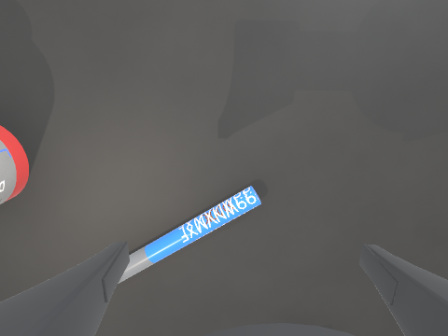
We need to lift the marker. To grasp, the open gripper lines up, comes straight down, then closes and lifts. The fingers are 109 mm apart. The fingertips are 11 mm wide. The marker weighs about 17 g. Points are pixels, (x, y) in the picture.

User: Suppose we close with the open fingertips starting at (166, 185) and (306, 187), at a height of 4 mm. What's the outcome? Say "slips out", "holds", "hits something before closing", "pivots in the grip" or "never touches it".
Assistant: slips out
